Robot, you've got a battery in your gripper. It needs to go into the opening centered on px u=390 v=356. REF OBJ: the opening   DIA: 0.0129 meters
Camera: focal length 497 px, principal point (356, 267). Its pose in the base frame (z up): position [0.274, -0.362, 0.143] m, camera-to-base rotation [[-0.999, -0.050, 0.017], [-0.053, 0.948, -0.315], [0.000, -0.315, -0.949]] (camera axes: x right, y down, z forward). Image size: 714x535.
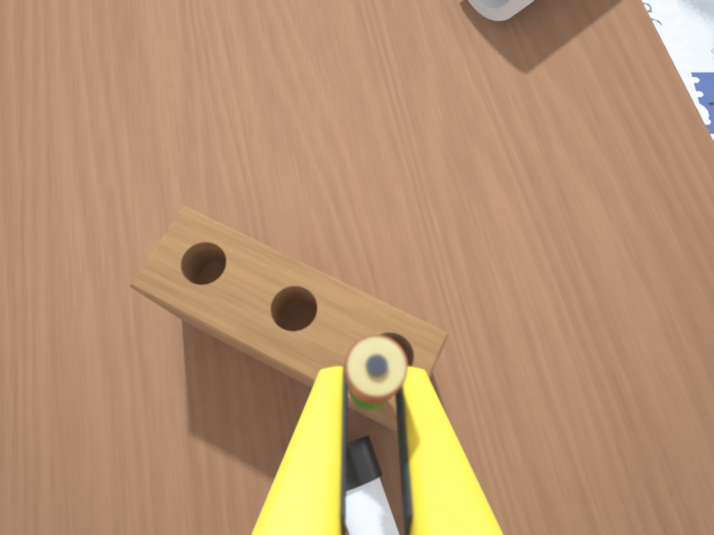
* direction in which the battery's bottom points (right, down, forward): [0.00, 0.32, 0.95]
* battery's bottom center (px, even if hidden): (369, 388)
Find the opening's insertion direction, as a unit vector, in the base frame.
[0.00, 0.00, -1.00]
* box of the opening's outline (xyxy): [365, 332, 414, 380]
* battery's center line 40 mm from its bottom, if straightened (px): (375, 368)
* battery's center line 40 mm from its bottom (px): (375, 368)
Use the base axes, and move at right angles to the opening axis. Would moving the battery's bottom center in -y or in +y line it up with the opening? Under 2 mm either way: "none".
-y
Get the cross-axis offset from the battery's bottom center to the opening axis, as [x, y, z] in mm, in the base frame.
[-5.1, -9.3, 0.0]
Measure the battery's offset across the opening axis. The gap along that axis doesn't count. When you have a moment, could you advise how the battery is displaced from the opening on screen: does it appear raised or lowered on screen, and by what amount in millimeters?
Lowered, 9 mm
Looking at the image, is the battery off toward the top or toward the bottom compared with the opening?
It's off toward the bottom of the image.
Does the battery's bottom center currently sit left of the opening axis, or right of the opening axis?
left
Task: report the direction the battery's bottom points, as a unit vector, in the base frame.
[0.00, 0.00, -1.00]
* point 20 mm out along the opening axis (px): (395, 343)
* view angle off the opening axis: 9.0°
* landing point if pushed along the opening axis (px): (369, 390)
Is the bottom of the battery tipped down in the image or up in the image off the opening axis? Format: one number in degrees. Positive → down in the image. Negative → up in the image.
0.0
